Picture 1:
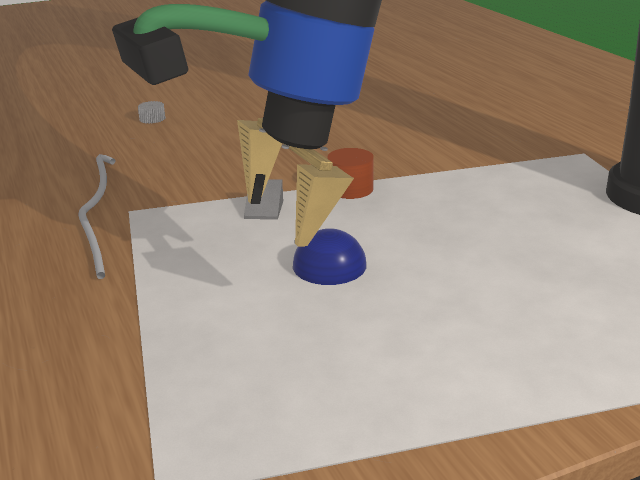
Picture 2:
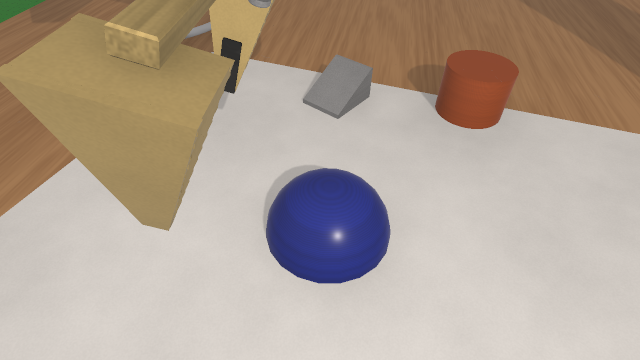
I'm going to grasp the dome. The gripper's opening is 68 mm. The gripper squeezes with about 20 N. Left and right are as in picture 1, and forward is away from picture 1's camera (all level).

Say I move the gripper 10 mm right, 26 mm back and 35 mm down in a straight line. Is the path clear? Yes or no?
Yes
